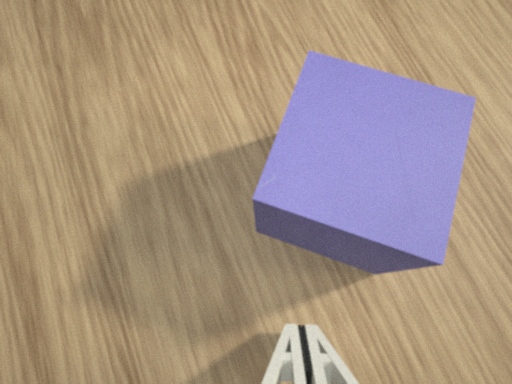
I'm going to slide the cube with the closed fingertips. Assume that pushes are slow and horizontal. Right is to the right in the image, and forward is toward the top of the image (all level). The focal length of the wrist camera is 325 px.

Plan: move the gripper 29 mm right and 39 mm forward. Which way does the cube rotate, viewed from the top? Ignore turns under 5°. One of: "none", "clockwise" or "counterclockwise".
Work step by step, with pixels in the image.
The push goes from (300, 333) to (369, 225).
In the image, it goes mostly up.
The center of mass is at (346, 176). Projected to the push's height, it's at (334, 193).
The push's line passes right of the center of mass.
Pushing up, right of the center of mass, turns it counterclockwise.
Answer: counterclockwise

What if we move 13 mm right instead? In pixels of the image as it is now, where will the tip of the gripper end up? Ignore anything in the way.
(336, 333)
